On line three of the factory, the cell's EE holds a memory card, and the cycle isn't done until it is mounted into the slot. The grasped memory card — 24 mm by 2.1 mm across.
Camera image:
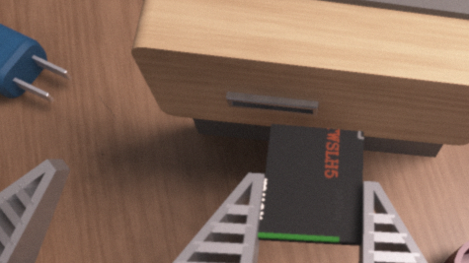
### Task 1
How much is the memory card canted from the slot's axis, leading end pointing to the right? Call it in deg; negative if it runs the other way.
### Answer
-1
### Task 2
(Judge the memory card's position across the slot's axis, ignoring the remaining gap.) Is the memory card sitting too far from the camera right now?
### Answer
No
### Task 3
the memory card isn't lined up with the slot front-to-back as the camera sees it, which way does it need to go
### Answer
back, away from the camera
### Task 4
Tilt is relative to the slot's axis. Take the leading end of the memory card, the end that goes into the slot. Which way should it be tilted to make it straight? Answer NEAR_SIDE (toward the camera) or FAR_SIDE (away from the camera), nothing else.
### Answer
NEAR_SIDE
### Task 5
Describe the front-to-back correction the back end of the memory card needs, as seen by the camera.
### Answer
Leaning away from the camera
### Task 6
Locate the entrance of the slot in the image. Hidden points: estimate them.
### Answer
(272, 107)
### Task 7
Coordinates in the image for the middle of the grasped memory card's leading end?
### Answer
(317, 129)
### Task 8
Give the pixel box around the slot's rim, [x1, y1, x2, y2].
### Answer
[231, 101, 312, 114]
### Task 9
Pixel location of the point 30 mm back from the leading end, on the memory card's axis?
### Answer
(310, 234)
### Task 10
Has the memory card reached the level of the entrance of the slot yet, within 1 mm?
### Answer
No
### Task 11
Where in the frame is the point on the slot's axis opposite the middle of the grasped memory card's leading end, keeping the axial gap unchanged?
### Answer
(266, 158)
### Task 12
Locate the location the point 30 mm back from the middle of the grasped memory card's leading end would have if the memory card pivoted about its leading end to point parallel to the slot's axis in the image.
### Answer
(307, 240)
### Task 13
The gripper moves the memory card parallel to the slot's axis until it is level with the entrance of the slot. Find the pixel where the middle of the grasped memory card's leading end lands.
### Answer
(323, 72)
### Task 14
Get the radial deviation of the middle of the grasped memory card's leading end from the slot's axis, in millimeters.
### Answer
28.2 mm
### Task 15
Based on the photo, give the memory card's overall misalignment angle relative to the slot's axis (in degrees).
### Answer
9 deg
